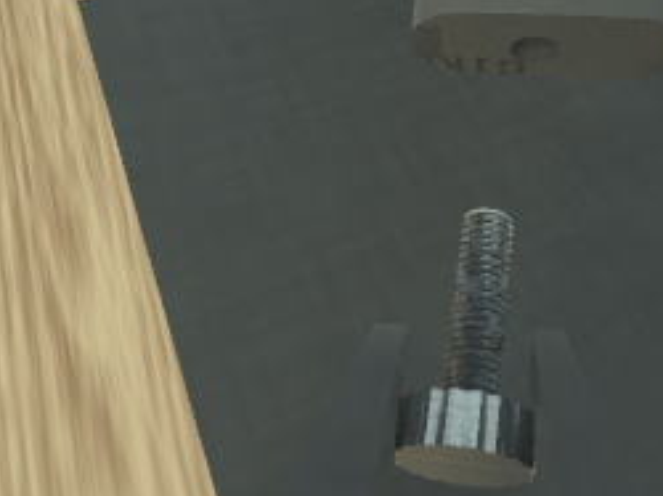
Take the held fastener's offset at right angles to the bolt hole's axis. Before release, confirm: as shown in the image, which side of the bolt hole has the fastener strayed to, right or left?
Left

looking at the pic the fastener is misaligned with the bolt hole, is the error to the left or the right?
to the left

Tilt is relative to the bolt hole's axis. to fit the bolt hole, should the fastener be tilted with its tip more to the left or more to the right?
left

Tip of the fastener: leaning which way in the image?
Right

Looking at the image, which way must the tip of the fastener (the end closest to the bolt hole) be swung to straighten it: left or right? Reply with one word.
left

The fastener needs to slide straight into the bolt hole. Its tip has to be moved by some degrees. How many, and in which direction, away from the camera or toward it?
6 degrees, toward the camera.

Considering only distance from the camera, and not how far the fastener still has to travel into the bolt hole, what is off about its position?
It is too far from the camera

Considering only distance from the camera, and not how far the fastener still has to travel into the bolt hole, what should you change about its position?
Move it closer to the camera
